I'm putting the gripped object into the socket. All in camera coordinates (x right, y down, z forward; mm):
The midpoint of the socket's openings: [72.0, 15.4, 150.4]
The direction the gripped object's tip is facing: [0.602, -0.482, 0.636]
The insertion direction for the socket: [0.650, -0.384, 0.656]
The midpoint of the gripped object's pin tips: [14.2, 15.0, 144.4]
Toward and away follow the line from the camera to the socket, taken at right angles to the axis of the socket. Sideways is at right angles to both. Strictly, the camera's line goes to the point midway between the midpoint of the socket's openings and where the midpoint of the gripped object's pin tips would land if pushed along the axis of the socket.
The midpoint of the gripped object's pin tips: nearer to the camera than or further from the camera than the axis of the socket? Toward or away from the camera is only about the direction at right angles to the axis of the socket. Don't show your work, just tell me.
further

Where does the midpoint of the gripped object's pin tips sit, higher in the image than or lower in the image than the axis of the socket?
higher

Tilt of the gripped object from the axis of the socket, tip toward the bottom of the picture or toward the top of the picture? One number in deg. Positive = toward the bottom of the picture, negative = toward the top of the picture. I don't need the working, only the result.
-5
